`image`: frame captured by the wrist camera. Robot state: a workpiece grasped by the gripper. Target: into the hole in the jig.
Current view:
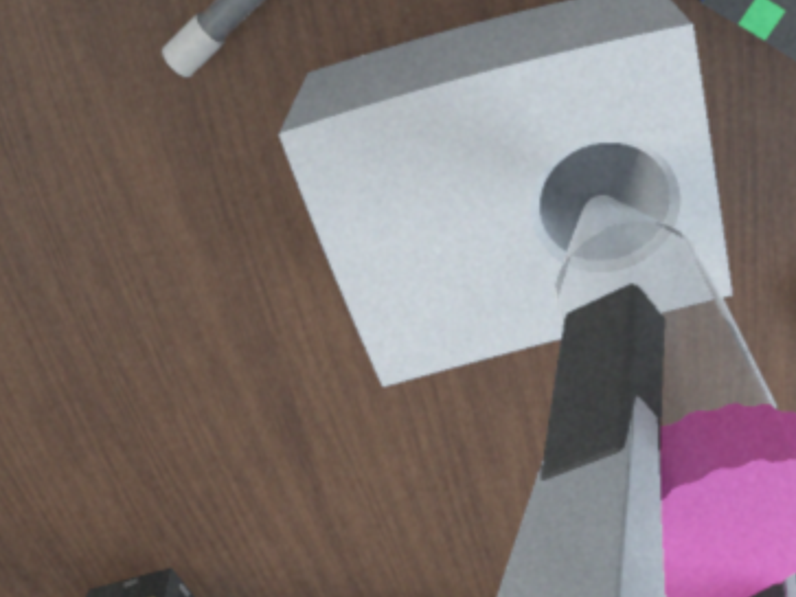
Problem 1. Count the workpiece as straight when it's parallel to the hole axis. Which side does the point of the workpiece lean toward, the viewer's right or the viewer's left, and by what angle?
The viewer's left, 2°
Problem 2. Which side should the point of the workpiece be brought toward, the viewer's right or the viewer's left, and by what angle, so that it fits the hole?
The viewer's right, 2°
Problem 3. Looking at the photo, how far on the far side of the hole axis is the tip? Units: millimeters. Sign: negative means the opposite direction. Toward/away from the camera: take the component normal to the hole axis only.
-4.6
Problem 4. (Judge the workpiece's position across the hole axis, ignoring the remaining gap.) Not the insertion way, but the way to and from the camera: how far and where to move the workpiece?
4.6 mm farther from the camera
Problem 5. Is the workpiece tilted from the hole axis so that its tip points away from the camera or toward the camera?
Toward
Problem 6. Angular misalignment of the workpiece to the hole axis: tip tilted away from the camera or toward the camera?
Toward
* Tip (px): (600,210)
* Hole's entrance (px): (606,207)
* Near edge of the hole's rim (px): (587,149)
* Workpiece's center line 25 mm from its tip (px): (628,282)
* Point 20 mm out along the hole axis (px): (620,250)
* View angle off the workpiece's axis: 36°
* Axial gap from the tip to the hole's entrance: 9.2 mm
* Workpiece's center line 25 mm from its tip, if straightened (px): (619,269)
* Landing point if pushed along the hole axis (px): (594,191)
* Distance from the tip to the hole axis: 4.8 mm
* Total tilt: 9°
